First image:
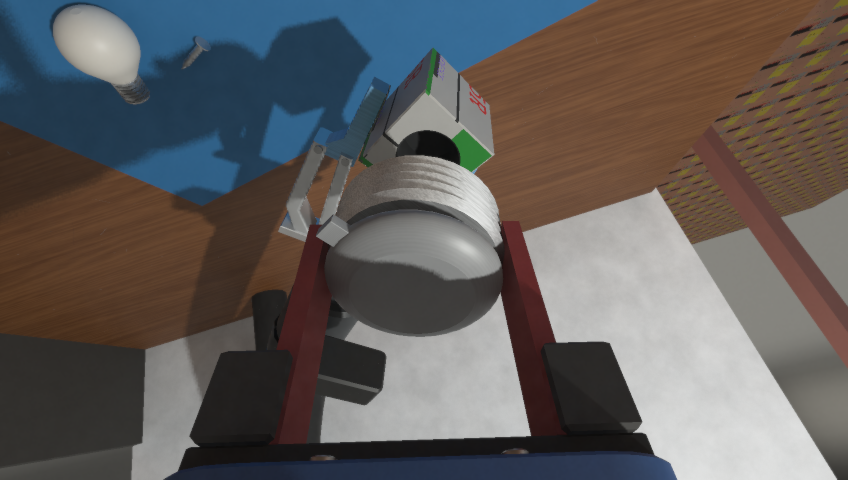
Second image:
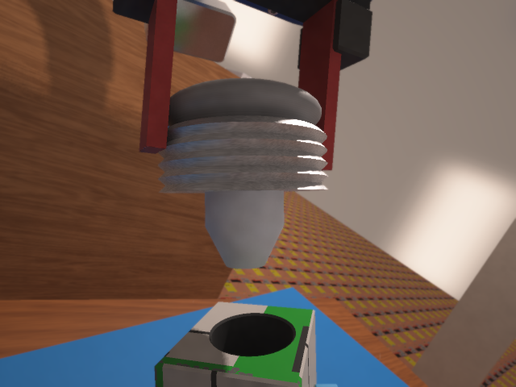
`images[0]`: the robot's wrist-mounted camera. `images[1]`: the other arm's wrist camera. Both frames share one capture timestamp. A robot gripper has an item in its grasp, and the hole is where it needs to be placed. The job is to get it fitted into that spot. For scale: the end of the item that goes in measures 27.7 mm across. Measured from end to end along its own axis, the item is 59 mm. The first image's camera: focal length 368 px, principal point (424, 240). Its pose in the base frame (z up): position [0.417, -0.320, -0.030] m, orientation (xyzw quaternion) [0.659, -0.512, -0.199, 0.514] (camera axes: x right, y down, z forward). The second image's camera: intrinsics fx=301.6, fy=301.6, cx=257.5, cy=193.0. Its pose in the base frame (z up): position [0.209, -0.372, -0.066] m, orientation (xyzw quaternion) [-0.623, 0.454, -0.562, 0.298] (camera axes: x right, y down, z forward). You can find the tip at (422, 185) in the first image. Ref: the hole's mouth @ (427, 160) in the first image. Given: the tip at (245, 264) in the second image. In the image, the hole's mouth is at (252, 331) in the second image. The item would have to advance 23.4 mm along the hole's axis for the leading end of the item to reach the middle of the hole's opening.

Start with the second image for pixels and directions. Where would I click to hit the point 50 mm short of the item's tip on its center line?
(243, 123)

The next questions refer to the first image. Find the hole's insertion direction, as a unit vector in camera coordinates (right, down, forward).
[0.08, -0.70, 0.71]

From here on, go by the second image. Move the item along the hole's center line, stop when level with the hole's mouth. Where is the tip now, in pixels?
(247, 329)

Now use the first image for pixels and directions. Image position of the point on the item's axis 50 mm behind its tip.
(413, 276)

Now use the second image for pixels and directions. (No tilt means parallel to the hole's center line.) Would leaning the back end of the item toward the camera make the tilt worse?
No

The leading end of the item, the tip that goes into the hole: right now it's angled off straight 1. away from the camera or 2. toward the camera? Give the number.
2

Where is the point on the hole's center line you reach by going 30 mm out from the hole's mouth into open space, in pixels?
(250, 246)

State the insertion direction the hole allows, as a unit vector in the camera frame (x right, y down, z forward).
[0.03, 1.00, 0.04]

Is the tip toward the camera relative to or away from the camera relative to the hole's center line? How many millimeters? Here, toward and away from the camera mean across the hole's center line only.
away, 2 mm

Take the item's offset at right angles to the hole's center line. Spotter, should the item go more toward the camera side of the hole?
Yes

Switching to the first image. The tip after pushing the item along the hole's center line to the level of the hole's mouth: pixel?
(426, 155)

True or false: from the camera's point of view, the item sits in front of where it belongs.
True

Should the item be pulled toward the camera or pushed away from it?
pushed

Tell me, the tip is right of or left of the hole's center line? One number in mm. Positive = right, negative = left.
-1

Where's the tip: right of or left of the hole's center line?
left
